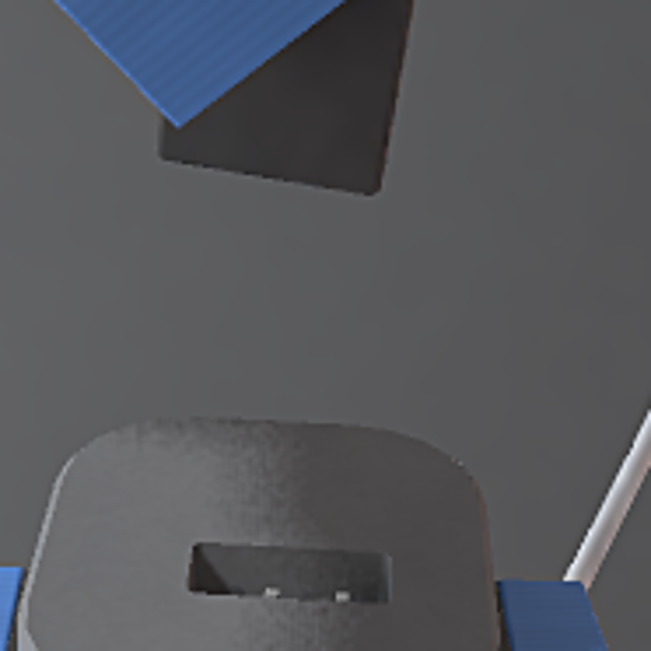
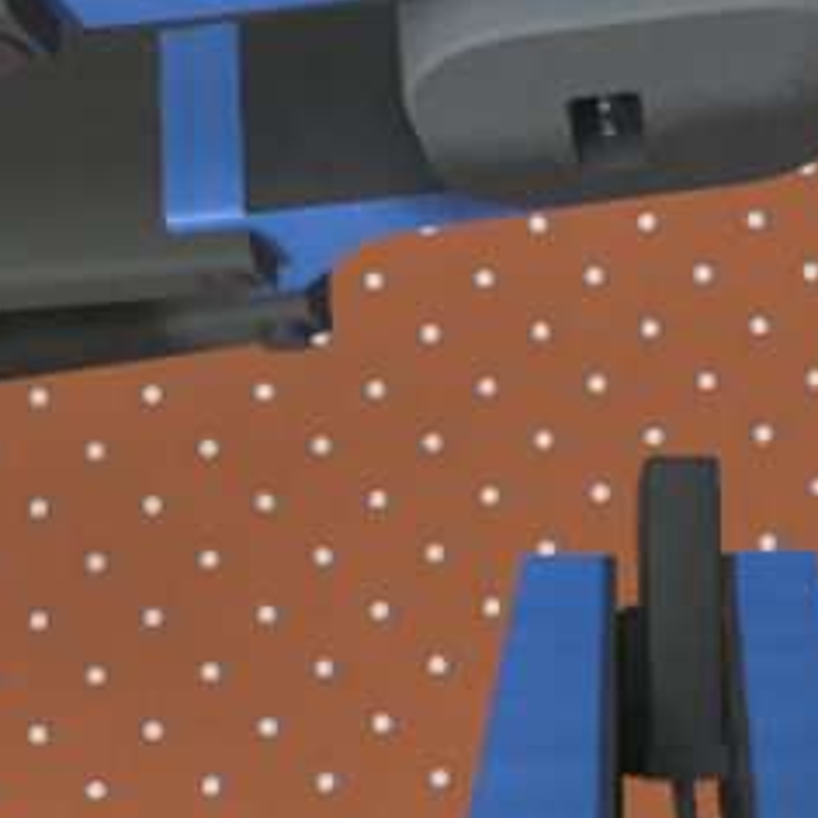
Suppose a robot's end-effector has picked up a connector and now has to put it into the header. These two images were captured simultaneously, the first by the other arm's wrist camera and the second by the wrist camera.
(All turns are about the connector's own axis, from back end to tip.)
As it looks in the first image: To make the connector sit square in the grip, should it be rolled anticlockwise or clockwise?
anticlockwise

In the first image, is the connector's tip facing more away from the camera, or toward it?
away

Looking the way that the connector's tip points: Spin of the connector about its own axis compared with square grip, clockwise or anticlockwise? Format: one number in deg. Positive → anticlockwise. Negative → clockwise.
-3
